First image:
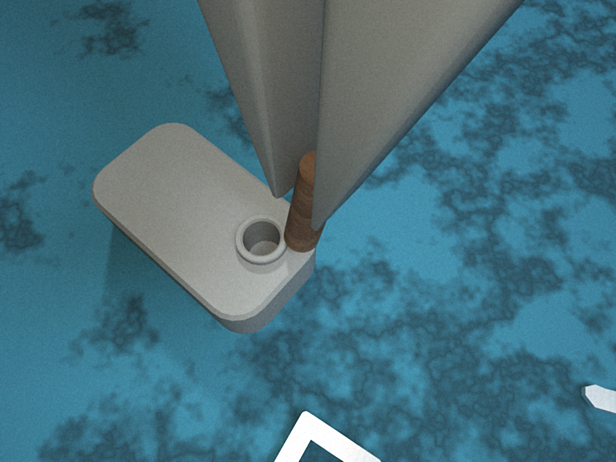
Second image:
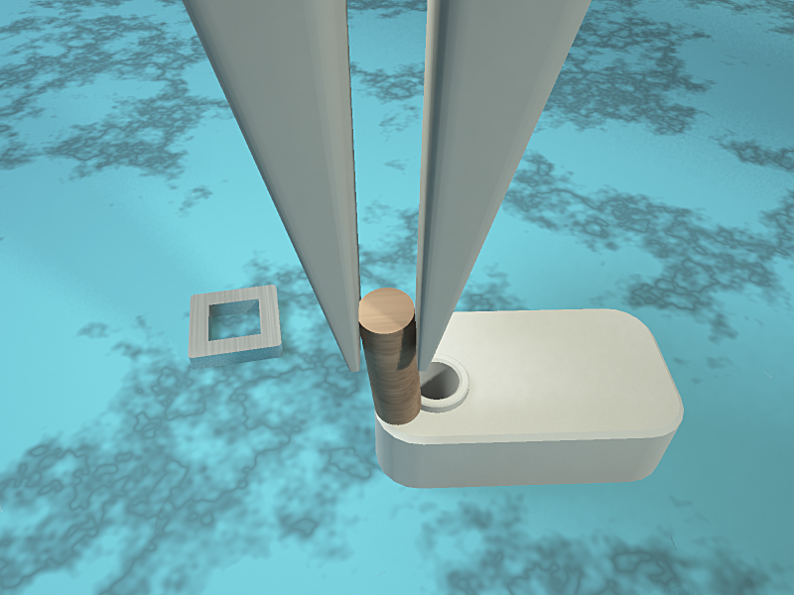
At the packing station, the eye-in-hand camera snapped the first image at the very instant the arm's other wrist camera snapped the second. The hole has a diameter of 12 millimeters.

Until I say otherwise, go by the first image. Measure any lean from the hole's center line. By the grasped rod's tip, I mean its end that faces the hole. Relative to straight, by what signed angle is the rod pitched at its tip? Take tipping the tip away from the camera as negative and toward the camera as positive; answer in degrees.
+2°
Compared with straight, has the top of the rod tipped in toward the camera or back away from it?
It has tipped 2 degrees back away from the camera.
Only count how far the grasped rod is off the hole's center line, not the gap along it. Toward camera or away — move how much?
1.8 mm away from the camera.
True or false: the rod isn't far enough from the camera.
True
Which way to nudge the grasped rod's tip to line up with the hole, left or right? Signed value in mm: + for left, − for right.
12.5
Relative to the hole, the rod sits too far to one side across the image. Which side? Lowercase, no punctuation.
right
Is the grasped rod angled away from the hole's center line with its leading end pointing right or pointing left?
left
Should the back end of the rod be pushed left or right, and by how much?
Left, 8°
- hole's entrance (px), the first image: (261, 237)
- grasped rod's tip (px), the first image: (301, 236)
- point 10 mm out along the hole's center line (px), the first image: (258, 223)
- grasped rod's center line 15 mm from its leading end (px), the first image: (308, 213)
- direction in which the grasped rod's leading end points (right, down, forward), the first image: [-0.15, 0.45, 0.88]
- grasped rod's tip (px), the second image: (397, 403)
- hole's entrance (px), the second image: (435, 378)
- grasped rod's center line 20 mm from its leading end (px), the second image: (391, 358)
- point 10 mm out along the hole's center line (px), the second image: (437, 352)
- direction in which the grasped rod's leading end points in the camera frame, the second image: [0.07, 0.62, 0.79]
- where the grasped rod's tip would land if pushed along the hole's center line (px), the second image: (397, 406)
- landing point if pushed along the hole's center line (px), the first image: (301, 237)
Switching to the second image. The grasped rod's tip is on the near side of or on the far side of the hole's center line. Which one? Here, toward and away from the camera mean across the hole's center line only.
near side
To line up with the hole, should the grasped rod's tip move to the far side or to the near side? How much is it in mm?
9.1 mm to the far side
